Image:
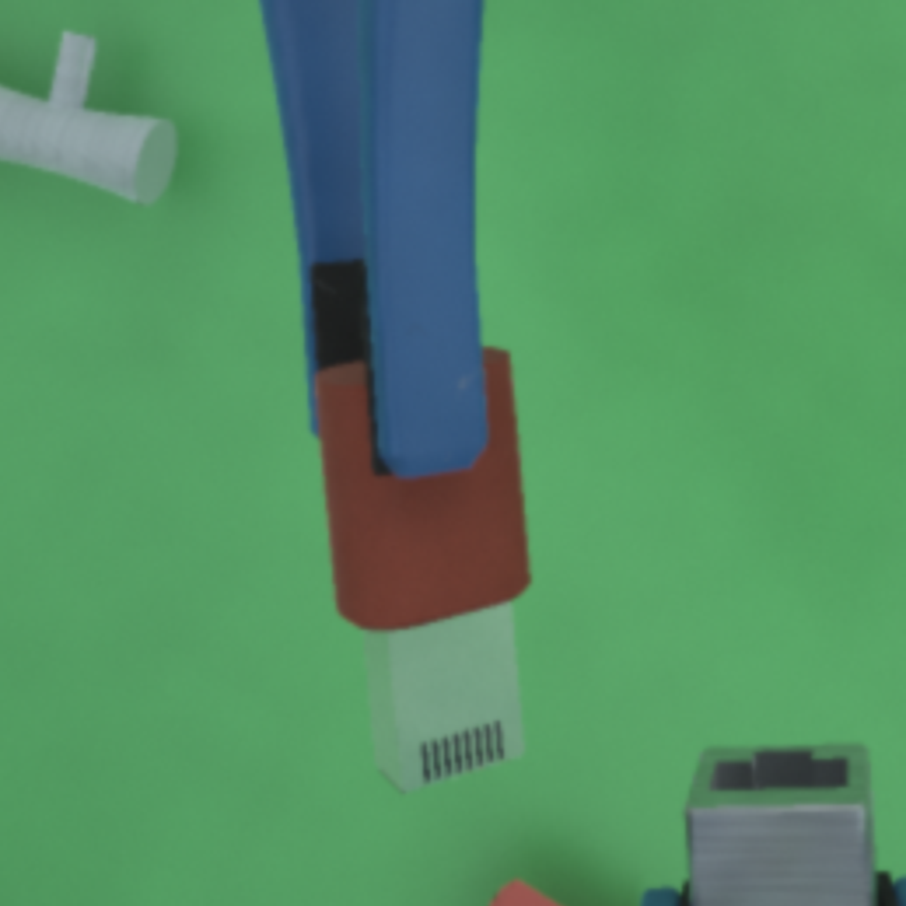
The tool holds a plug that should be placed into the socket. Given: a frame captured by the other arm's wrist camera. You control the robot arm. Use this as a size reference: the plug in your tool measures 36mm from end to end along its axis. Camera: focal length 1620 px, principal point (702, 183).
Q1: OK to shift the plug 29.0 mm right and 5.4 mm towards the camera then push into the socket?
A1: No. Tilt the plug's rear end 5° away from the camera, pivoting on its tip. Twist it 37° clockwise, as seen from its rear end. Then make that move, and push it straight in.
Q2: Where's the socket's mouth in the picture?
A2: (779, 774)
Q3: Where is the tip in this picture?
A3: (450, 763)
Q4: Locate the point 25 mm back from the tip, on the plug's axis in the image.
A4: (425, 490)
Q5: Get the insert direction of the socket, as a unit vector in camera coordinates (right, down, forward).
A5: [0.07, 1.00, 0.01]
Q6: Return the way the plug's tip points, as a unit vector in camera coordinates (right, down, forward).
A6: [0.08, 0.99, 0.09]
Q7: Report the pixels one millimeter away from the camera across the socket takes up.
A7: 4.4
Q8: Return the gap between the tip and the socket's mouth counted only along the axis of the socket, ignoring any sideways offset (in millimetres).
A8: 1.7 mm
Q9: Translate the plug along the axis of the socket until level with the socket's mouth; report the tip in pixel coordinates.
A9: (451, 782)
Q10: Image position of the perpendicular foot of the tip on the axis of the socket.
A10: (778, 754)
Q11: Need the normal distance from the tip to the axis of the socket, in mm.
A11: 29.5 mm
